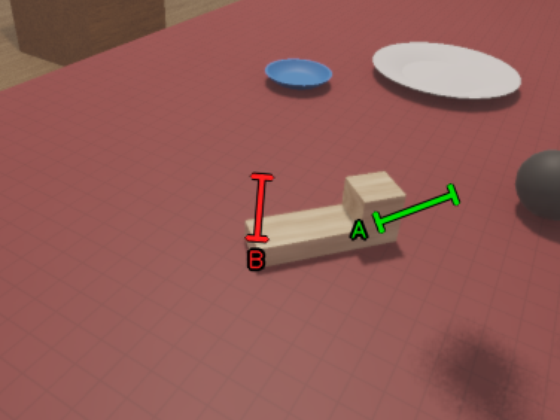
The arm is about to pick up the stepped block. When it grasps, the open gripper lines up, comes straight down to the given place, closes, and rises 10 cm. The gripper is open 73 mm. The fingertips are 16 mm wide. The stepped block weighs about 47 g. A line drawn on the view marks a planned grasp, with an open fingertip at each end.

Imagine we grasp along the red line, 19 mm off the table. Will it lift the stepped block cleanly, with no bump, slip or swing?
No
